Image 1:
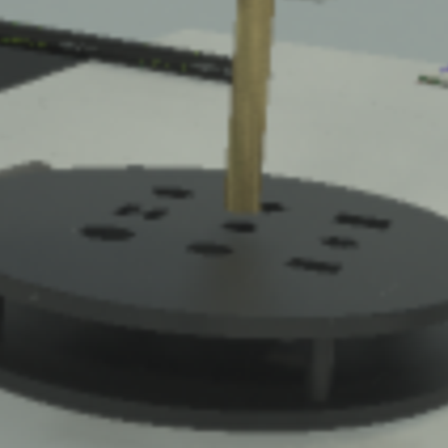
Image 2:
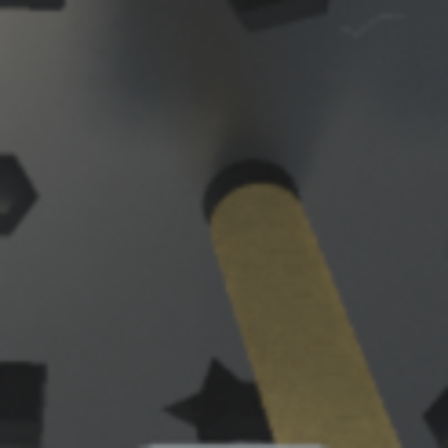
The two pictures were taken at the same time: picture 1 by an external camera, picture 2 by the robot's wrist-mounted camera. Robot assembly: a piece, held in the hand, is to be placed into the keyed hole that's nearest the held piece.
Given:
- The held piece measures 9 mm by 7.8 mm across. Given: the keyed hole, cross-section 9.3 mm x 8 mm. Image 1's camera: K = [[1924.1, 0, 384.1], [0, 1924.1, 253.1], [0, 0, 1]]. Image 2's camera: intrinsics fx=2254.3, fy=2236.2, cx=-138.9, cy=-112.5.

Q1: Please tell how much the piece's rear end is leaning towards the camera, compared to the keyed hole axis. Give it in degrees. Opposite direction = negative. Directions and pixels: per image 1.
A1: 2.1

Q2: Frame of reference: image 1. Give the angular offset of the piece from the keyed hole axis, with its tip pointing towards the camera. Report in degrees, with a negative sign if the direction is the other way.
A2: -2.1

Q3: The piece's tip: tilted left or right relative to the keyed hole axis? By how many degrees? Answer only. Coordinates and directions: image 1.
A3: Right, 0.7°

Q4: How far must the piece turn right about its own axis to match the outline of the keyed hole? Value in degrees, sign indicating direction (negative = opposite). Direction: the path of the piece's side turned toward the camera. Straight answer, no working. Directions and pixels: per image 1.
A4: -1.8

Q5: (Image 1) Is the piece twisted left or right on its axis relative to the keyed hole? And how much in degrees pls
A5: Right, 1.8°
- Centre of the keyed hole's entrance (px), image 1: (239, 227)
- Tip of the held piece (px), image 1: (241, 208)
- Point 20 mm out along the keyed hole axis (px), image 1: (247, 135)
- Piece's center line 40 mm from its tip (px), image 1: (254, 22)
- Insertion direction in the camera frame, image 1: [-0.10, 0.96, 0.26]
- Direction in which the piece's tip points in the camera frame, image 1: [-0.09, 0.95, 0.29]
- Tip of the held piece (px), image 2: (258, 226)
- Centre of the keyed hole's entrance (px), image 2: (251, 202)
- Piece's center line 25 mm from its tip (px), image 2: (319, 395)
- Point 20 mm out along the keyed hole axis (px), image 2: (295, 336)
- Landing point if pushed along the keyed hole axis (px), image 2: (250, 201)
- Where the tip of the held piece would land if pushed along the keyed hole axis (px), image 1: (239, 227)

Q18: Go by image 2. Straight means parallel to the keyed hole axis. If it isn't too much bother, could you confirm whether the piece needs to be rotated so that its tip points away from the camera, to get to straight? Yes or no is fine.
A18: No

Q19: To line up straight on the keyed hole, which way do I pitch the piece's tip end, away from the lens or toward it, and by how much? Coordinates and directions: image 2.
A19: Toward the lens, 2.0°
